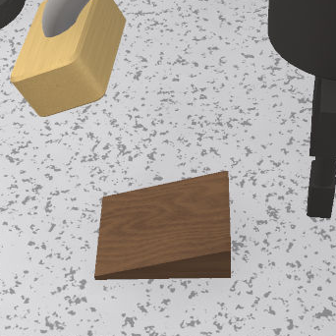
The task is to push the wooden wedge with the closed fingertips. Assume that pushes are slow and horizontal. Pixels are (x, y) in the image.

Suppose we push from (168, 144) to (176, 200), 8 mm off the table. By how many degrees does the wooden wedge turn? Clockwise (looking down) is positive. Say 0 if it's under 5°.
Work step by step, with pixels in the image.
In the image, it goes mostly down.
The center of mass is at (180, 227).
The push's line passes through the center of mass.
Pushing down, through the center of mass, slides it with almost no turn.
Answer: 0
